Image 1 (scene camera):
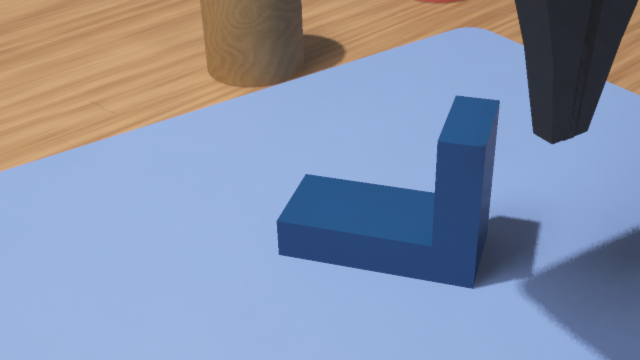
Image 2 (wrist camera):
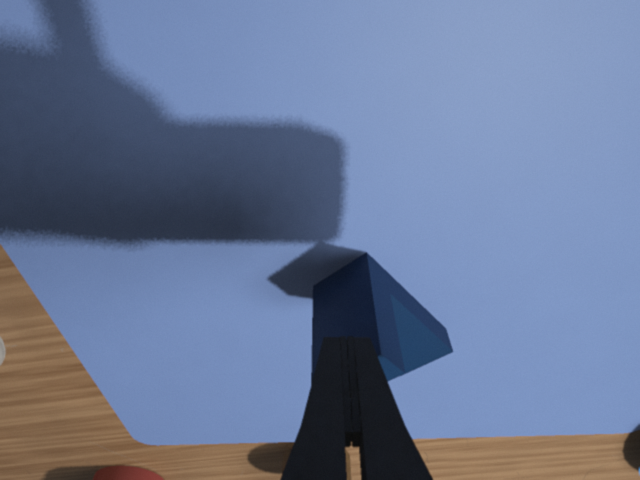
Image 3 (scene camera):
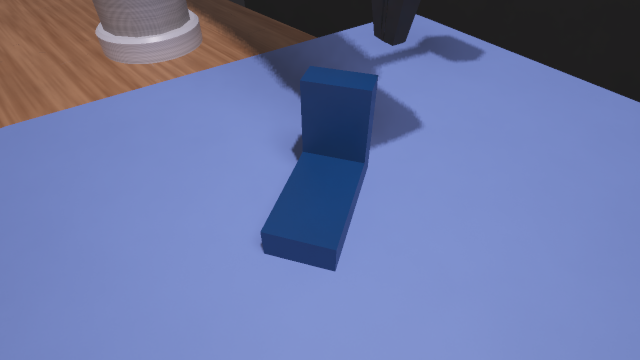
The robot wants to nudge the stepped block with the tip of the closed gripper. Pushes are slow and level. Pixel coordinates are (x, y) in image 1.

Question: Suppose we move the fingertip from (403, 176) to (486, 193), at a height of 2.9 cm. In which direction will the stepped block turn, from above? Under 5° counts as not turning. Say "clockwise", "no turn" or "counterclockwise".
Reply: clockwise
